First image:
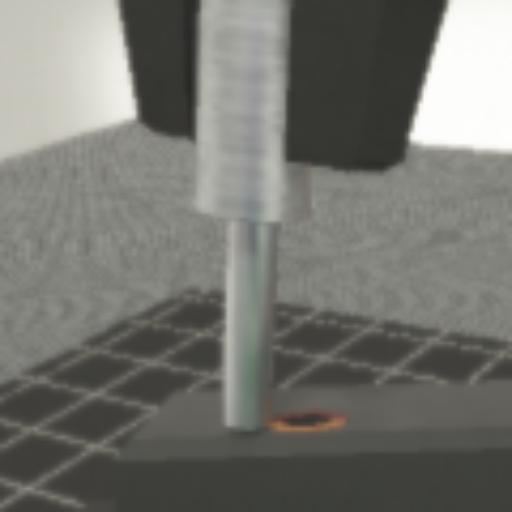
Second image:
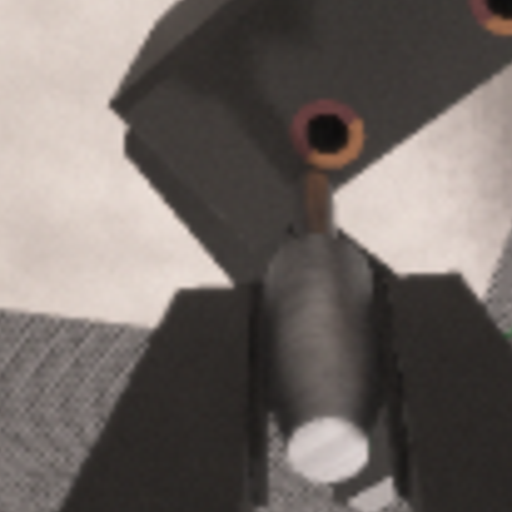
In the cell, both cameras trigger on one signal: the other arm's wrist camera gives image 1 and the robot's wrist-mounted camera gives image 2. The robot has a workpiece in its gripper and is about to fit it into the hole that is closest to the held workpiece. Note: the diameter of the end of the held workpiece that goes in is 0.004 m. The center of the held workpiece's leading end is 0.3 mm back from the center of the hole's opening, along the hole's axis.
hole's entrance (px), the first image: (306, 420)
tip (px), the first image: (245, 428)
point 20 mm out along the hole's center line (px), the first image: (290, 182)
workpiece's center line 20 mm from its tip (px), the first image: (256, 185)
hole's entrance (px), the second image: (327, 134)
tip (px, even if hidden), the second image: (312, 186)
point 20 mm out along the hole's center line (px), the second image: (300, 239)
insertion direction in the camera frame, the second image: [0.12, -0.60, 0.79]
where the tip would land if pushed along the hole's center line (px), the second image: (313, 185)
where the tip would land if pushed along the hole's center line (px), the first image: (246, 432)
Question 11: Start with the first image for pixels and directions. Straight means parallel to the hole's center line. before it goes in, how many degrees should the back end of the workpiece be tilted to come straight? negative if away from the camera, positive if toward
-5°
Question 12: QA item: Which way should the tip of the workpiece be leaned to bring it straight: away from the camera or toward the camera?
The tip should be leaned 5° toward the camera.
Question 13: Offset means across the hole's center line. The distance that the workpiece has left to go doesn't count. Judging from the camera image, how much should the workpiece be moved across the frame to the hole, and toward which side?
5 mm toward the right
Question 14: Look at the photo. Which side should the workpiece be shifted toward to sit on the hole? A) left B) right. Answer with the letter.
B
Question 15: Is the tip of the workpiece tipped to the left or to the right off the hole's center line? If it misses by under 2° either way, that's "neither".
left
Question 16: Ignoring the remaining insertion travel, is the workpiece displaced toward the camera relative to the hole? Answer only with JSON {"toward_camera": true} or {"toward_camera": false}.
{"toward_camera": true}
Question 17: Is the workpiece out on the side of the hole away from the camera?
No
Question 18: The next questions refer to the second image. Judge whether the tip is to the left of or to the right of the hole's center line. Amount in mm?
0 mm
